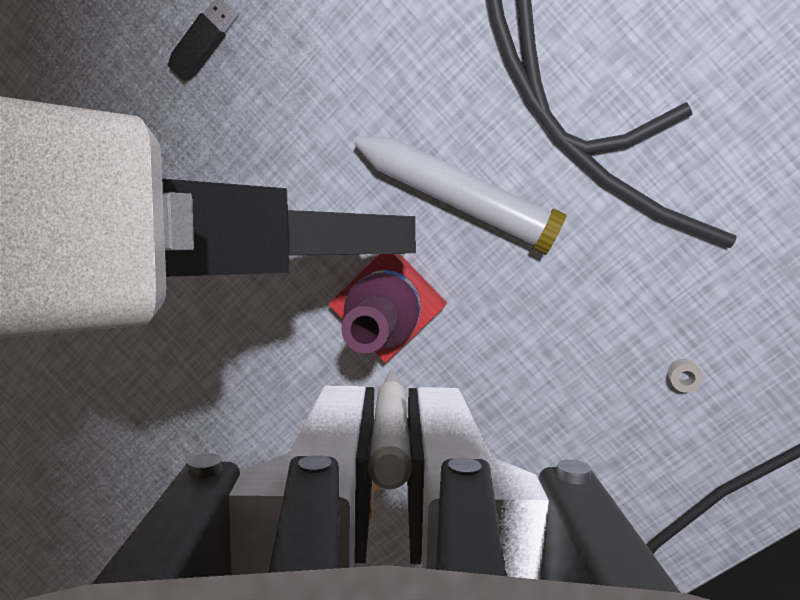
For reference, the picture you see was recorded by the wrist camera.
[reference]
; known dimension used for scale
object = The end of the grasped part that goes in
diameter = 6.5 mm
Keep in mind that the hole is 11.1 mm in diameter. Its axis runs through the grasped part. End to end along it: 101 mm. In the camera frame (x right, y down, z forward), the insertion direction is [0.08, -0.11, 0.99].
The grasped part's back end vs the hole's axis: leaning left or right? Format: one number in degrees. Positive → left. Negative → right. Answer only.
-5
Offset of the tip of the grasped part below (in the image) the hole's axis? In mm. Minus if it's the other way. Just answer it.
6.2
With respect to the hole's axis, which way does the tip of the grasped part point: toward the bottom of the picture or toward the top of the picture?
Down
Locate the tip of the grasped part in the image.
x=391, y=371
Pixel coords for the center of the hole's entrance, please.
x=364, y=329
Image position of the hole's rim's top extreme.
x=364, y=315
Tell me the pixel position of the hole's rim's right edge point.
x=379, y=329
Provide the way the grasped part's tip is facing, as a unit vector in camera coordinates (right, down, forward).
[-0.01, -0.04, 1.00]
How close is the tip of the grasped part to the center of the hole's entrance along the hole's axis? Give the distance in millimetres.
Unclear from nearly end-on: about 37 to 62 mm. A side view would help.
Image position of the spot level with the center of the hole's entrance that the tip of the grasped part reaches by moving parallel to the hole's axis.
x=402, y=346
